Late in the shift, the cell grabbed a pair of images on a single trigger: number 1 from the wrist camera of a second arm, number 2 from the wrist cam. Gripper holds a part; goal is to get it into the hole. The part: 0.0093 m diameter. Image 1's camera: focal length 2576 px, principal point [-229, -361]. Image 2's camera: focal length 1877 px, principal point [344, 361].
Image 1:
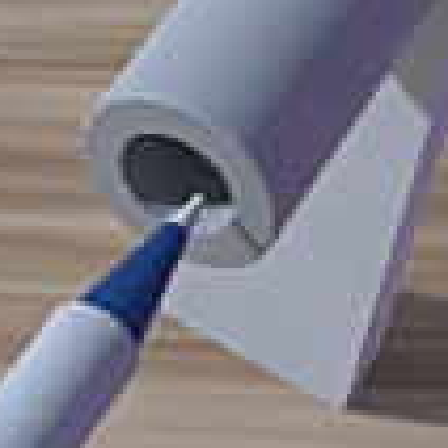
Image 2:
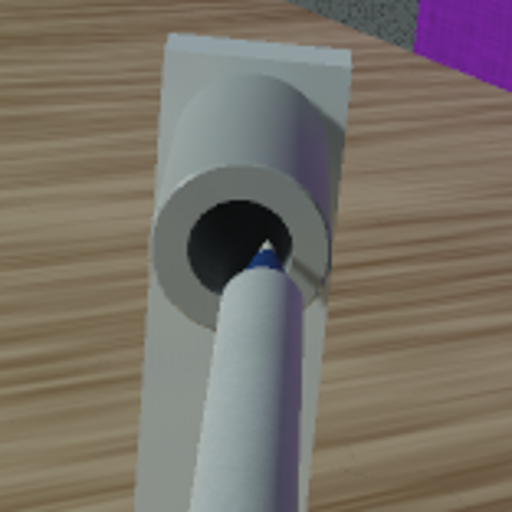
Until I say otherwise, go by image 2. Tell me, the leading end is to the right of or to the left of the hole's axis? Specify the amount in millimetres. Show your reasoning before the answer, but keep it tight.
Leading end at [267, 245], hole at [240, 250]
Gap along the axis ≈ 1.2 mm
Pushed straight in, it lands at [268, 242]
Its miss has a component of 27.1 px to the right
Scale that way ≈ 8.18 px/mm
Offset = 27.1 / 8.18 = 3.3 mm
Answer: right, 3.3 mm

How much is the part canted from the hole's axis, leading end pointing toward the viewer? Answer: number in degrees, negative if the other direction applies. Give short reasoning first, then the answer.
Leading end at [267, 245]
50 mm back along its center line: [253, 410]
If it were straight, that would be at [257, 409]
The difference has a component of 0.7 px away from the viewer
At about 9.44 px/mm, that's 0.7 / 9.44 = 0.1 mm
Its tail end leans asin(0.1 / 50) = 0° that way
Answer: 0

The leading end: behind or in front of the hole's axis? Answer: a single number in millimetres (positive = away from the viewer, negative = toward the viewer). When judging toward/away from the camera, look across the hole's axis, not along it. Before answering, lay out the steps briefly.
Image 2: leading end at [267, 245], hole at [240, 250]
Image 1: leading end at [201, 198], hole at [175, 184]
Let g be the gap along the axis, d the offset away from image 2's camera, and s the offset to the right in image 2
s ≈ 3.3 mm
In image 2 it looks -1.0 mm out along the axis: 0.32 g + 0.95 d - 0.02 s = -1.0
In image 1 it looks -0.4 mm out along the axis: 0.78 g + 0.6 d - 0.17 s = -0.4
Solving: g = 1.3 mm, d = -1.4 mm
Answer: -1.4

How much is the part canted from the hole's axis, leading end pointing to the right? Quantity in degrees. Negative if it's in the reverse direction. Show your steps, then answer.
Leading end at [267, 245]
50 mm back along its center line: [253, 410]
If it were straight, that would be at [257, 409]
The difference has a component of 4.7 px to the left
At about 10.31 px/mm, that's 4.7 / 10.31 = 0.5 mm
Its tail end leans asin(0.5 / 50) = 1° that way, so its leading end points to the right
Answer: +1

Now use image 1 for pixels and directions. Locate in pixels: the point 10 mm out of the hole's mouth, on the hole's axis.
[129, 247]

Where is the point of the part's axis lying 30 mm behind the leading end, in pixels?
[51, 401]

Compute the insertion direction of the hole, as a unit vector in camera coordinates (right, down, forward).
[0.57, -0.49, 0.66]

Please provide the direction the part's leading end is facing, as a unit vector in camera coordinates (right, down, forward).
[0.57, -0.49, 0.66]

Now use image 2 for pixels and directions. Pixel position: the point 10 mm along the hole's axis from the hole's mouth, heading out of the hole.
[237, 277]

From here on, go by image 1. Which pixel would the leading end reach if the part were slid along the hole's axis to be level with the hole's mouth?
[206, 190]
